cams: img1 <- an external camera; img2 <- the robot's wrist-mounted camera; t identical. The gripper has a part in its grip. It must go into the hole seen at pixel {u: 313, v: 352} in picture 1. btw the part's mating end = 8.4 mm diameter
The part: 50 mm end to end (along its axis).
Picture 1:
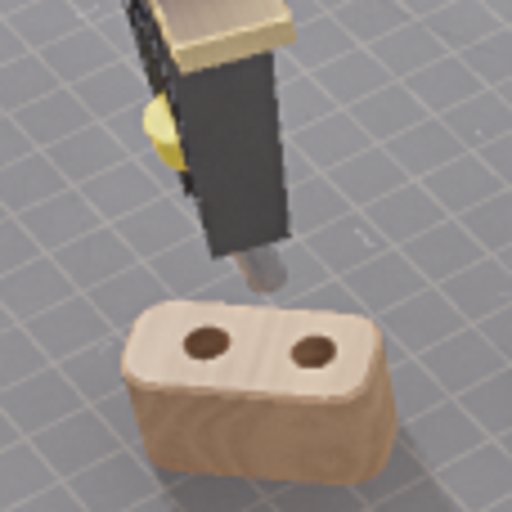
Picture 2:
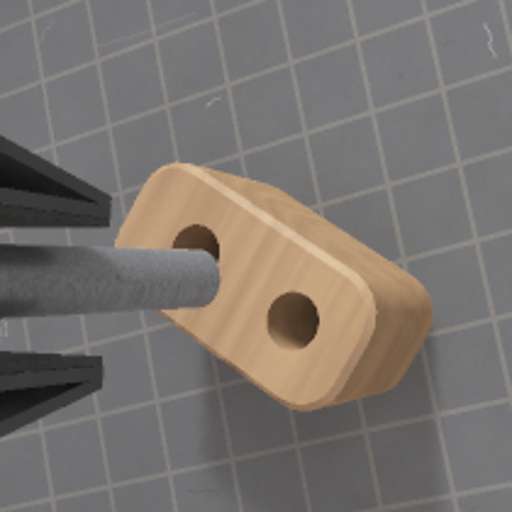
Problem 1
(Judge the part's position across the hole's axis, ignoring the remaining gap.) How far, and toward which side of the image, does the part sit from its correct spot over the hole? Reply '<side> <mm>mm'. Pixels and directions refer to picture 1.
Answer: left 5.5mm

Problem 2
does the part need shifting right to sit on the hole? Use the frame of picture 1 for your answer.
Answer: yes

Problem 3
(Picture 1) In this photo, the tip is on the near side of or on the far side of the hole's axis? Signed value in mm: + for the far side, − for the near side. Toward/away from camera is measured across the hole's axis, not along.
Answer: 5.6

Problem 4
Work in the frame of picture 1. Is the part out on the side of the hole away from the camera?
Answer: Yes

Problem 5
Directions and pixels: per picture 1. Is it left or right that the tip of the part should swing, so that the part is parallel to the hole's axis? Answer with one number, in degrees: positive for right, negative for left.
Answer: -10

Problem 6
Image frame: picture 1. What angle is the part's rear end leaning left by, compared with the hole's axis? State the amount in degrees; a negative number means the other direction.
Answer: 10

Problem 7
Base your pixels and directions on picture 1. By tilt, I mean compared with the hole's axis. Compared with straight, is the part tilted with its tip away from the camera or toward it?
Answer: It's tilted with its tip away from the camera.
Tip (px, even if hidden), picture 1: (268, 280)
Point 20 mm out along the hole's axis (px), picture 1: (298, 281)
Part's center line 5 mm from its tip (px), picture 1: (260, 264)
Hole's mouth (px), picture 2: (292, 321)
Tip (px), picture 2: (202, 278)
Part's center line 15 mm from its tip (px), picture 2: (108, 280)
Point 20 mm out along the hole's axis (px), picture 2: (213, 323)
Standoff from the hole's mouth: 16.5 mm
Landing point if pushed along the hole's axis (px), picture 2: (268, 282)
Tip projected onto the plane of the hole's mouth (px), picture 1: (282, 338)
